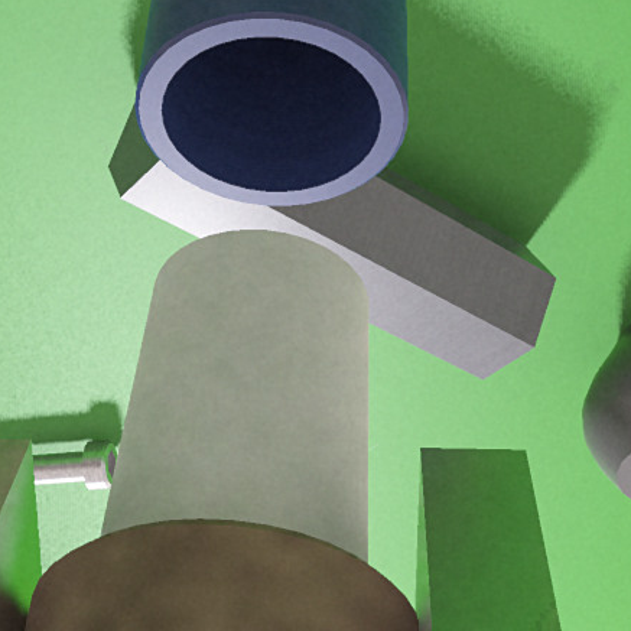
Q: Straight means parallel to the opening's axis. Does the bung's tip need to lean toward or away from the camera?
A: It needs to lean toward the camera.

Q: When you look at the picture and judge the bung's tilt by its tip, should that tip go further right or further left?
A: The tip should go further left.

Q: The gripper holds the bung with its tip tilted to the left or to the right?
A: The tip is tilted to the right.

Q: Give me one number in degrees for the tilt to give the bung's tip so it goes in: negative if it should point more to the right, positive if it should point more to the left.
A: +2°

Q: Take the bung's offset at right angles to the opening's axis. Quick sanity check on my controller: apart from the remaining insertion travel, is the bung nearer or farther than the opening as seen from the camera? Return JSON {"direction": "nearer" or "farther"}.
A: {"direction": "farther"}
